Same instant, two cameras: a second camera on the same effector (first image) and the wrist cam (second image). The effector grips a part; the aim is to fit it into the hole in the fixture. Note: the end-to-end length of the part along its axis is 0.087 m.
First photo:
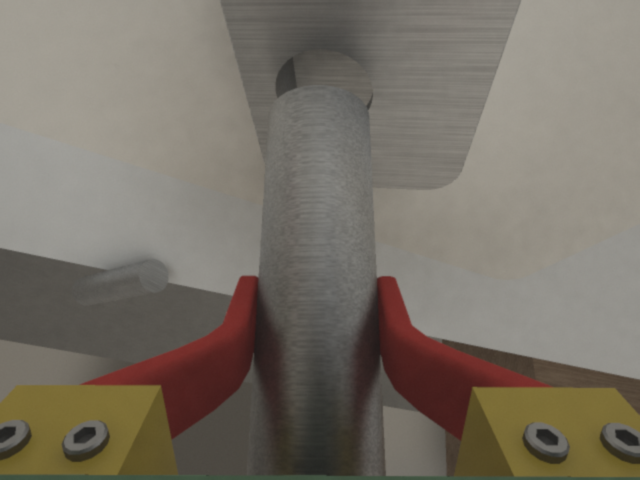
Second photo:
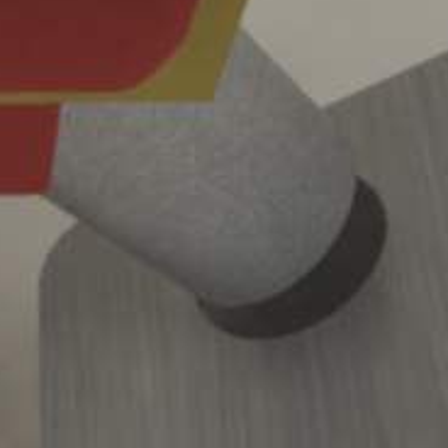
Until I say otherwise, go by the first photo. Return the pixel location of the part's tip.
x=318, y=120

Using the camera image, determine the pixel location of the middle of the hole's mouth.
x=323, y=94

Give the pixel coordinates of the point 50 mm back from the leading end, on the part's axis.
x=317, y=336

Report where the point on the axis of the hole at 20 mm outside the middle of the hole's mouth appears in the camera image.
x=313, y=154

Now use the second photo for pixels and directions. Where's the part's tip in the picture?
x=257, y=209

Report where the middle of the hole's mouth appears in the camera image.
x=284, y=252

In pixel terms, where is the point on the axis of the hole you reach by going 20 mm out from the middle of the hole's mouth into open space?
x=224, y=154

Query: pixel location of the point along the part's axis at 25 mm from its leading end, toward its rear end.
x=132, y=108

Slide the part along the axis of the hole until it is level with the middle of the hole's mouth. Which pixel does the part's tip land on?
x=283, y=252

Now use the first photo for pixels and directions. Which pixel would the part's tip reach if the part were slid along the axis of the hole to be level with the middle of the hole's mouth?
x=323, y=94

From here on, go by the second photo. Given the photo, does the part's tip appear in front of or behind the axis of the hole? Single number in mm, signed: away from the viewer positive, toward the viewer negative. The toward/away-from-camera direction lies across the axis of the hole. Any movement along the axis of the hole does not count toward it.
0.2

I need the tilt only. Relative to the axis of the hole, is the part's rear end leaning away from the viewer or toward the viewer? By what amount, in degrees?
toward, 2 degrees

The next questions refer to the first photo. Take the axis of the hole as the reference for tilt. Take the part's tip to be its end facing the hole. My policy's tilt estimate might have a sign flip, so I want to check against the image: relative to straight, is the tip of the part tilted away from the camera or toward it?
The tip is tilted toward the camera.
